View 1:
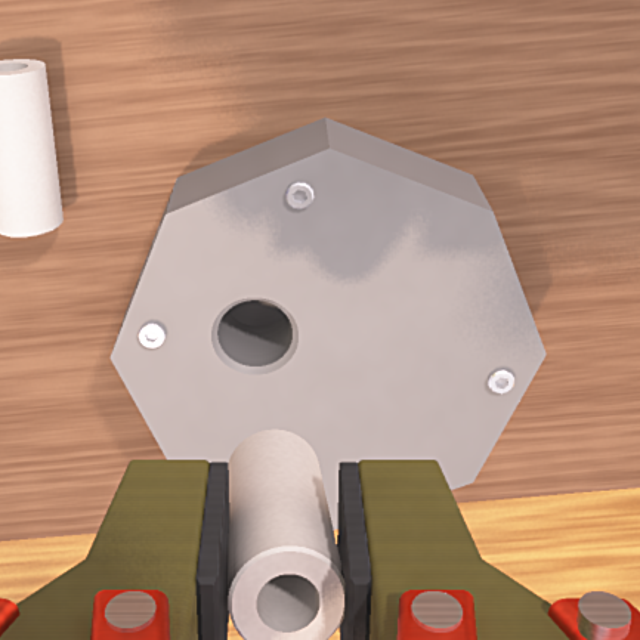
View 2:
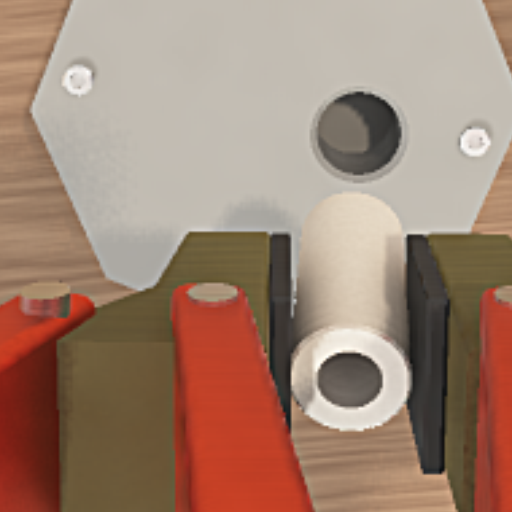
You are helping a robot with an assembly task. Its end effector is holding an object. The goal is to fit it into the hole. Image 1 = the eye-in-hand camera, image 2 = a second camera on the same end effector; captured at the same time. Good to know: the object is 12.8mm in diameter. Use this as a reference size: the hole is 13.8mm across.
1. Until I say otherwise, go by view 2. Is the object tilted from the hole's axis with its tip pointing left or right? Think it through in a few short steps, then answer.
Tip at (352, 238)
30 mm back along its center line: (349, 379)
If it were straight, that would be at (370, 328)
The difference has a component of 19.5 px left
At about 9.86 px/mm, that's 19.5 / 9.86 = 2.0 mm
Its back end leans asin(2.0 / 30) = 4° that way, so its tip points right
So: Right

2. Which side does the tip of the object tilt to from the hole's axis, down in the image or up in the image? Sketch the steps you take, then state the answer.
Tip at (352, 238)
30 mm back along its center line: (349, 379)
If it were straight, that would be at (370, 328)
The difference has a component of 53.4 px down in the image
At about 9.38 px/mm, that's 53.4 / 9.38 = 5.7 mm
Its back end leans asin(5.7 / 30) = 11° that way, so its tip points up in the image
So: Up

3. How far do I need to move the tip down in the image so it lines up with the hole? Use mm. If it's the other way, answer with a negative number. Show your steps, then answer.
Tip at (352, 238), hole at (359, 135)
Gap along the axis ≈ 44.2 mm
Pushed straight in, it lands at (335, 155)
Its miss has a component of 20.9 px down in the image
Scale that way ≈ 6.01 px/mm
Offset = 20.9 / 6.01 = 3.5 mm
So: -3.5
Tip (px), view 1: (273, 473)
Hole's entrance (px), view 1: (255, 336)
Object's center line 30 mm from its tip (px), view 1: (288, 602)
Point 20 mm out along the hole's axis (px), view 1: (251, 397)
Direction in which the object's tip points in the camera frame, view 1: [-0.06, -0.17, 0.98]
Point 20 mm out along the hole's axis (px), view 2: (368, 164)
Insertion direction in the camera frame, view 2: [0.01, -0.15, 0.99]
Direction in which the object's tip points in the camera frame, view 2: [0.07, -0.33, 0.94]
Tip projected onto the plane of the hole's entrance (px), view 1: (275, 319)

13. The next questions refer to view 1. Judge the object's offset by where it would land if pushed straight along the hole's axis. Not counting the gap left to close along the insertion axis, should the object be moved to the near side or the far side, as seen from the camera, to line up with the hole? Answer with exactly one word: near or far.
far

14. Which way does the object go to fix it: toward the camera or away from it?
Away from the camera, 3.7 mm.
